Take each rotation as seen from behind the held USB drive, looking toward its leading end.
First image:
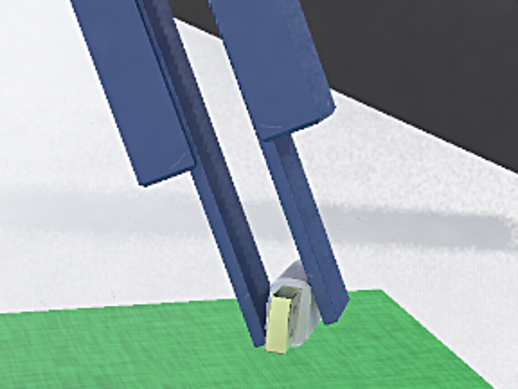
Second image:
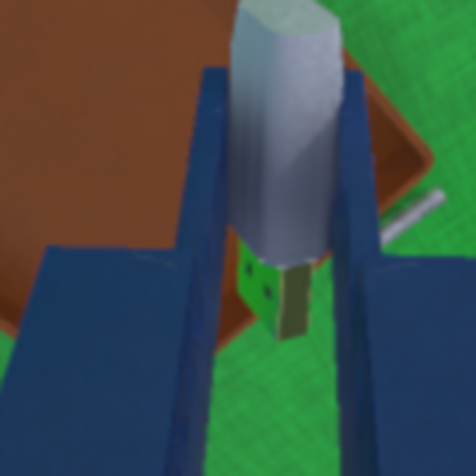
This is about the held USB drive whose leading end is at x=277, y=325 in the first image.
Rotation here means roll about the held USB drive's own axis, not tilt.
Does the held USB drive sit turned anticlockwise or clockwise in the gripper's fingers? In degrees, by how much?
27° anticlockwise
